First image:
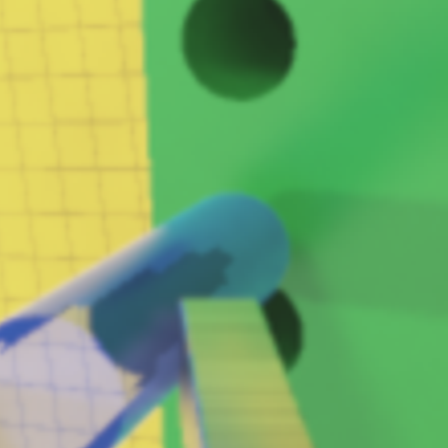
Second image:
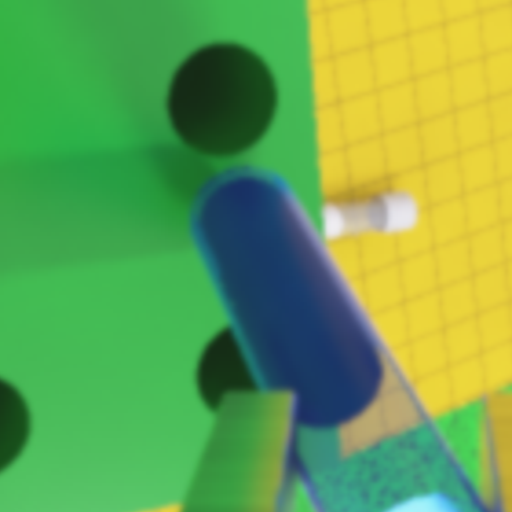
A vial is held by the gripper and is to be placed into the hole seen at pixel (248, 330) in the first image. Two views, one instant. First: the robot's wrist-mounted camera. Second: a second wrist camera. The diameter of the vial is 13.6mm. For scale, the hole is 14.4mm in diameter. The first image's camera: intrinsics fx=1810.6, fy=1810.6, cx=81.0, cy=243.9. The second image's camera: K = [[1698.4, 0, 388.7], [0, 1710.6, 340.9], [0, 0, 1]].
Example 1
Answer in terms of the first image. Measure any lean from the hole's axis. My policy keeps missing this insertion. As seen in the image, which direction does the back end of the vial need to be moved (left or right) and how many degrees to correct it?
Left, 7 degrees

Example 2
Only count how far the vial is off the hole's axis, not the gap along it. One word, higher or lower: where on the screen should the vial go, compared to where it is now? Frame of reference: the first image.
lower

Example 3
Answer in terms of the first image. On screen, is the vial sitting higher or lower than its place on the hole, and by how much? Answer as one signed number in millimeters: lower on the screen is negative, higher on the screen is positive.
+12.8 mm

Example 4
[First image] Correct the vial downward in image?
Yes

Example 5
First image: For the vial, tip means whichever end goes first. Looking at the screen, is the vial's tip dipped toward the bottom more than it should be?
Yes

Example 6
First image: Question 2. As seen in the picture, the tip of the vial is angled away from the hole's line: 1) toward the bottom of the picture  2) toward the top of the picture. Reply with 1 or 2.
1
